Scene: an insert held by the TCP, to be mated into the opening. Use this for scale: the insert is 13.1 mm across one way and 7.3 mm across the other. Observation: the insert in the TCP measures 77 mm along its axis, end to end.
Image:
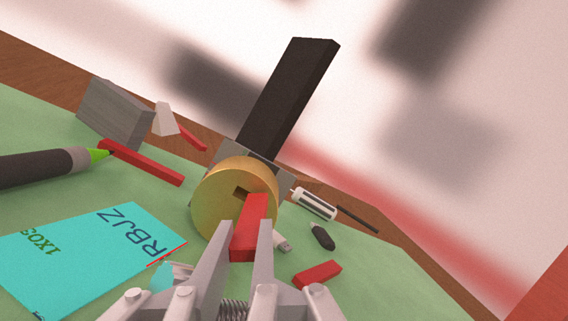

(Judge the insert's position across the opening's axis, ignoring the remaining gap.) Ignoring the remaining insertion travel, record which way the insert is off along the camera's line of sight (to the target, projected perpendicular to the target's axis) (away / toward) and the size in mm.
Toward, 3.3 mm
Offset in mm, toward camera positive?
3.3 mm
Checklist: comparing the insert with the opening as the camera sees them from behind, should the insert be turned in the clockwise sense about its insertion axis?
Yes
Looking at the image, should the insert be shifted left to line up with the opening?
Yes
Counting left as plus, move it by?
10.3 mm
